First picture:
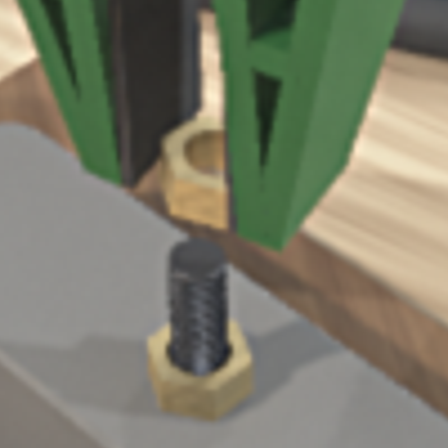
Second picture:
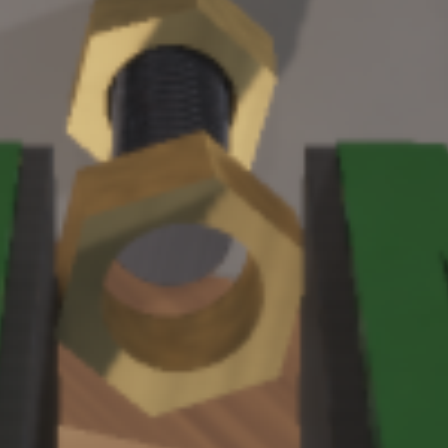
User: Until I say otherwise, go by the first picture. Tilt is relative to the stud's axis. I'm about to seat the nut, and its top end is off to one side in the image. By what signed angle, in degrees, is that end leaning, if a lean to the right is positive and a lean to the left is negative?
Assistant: 7°
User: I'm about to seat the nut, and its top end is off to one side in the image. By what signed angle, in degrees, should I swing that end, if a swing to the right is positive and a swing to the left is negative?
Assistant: -7°
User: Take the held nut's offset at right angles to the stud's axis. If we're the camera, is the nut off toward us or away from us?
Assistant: away from us
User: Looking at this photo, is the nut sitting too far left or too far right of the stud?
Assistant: It's sitting too far right.
